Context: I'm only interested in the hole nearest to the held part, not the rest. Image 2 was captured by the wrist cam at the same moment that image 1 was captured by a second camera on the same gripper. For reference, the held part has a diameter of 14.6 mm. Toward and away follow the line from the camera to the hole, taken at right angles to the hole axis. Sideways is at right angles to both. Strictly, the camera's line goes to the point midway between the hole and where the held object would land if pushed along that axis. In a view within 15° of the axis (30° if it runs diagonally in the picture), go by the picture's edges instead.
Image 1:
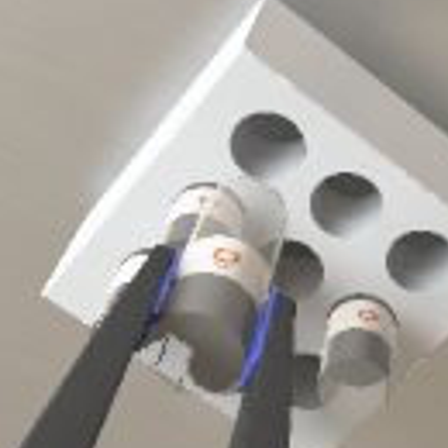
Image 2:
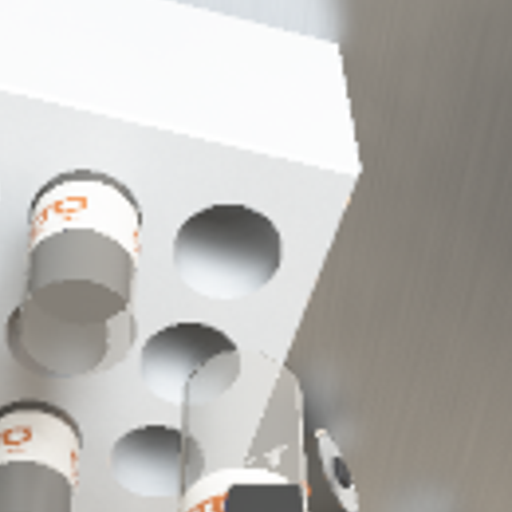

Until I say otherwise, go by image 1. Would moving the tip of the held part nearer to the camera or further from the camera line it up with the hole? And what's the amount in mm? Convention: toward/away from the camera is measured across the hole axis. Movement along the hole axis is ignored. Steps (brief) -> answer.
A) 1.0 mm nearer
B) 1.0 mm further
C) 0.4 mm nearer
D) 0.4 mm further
Image 1: tip at [248, 212], hole at [267, 147]
Image 2: tip at [241, 394], hole at [227, 252]
Let g be the gap along the axis, d the offset away from image 1's camera, and s the offset to the right in image 1
s ≈ 0.3 mm
In image 1 it looks 12.0 mm out along the axis: 0.42 g + 0.91 d = 12.0
In image 2 it looks 17.1 mm out along the axis: 0.55 g + 0.02 d + 0.84 s = 17.1
Solving: g = 30.7 mm, d = -1.0 mm
So: B
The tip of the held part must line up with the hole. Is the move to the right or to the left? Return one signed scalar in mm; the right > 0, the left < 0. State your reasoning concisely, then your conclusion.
Tip at [248, 212], hole at [267, 147]
Gap along the axis ≈ 30.6 mm
Pushed straight in, it lands at [270, 144]
Its miss has a component of 1.8 px to the right
Scale that way ≈ 5.1 px/mm
Offset = 1.8 / 5.1 = 0.4 mm
So: -0.4
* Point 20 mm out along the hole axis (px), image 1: [253, 190]
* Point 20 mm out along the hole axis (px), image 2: [231, 340]
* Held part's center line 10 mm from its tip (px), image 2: [241, 446]
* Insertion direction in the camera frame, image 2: [0.00, -0.73, 0.68]
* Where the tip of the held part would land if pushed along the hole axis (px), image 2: [233, 254]
